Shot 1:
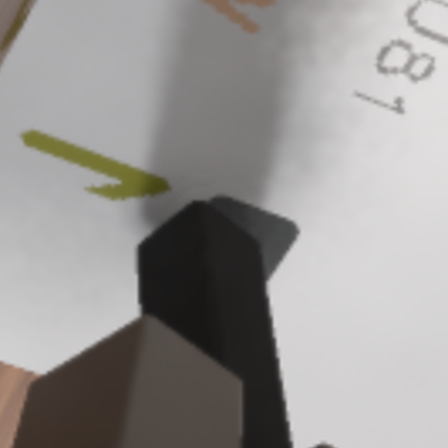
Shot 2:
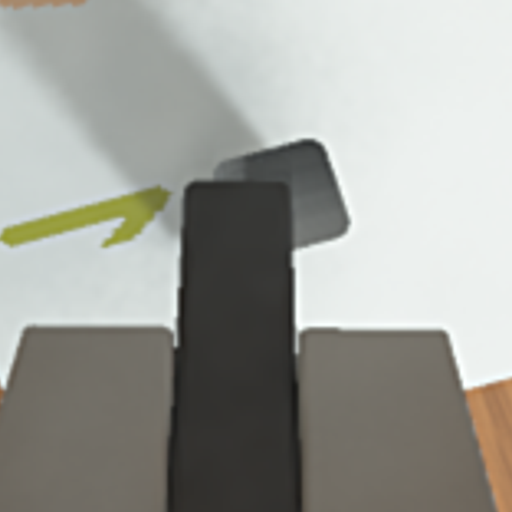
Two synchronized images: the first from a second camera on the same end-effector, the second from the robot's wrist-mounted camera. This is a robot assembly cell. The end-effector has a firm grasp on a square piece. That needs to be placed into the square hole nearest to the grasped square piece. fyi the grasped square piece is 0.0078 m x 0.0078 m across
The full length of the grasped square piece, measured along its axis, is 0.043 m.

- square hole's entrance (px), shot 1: (235, 245)
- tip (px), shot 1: (198, 248)
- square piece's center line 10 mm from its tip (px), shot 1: (208, 341)
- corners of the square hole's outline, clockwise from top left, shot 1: (213, 190), (305, 225), (257, 299), (166, 266)
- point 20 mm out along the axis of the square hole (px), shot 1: (267, 436)
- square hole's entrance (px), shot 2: (282, 199)
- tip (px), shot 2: (237, 227)
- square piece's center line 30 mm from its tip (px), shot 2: (233, 506)
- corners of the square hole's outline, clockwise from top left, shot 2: (207, 165), (321, 134), (355, 234), (243, 263)
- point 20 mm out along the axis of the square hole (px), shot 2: (279, 359)
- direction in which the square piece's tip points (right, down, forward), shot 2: [-0.01, -0.40, 0.92]
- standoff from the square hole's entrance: 1.6 mm
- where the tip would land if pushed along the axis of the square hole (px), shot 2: (237, 216)
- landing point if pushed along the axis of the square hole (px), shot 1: (196, 235)

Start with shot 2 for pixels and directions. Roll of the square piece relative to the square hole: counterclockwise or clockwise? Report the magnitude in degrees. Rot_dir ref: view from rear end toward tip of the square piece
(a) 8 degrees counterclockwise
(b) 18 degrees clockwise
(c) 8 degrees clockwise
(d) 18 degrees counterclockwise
b

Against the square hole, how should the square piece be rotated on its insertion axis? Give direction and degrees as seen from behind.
Anticlockwise 18°

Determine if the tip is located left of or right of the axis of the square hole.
left

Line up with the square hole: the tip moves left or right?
right

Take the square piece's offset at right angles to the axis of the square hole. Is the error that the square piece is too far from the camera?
Yes

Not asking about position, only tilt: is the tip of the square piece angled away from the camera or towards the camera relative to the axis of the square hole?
towards

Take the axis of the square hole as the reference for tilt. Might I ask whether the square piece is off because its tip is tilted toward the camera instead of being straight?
Yes
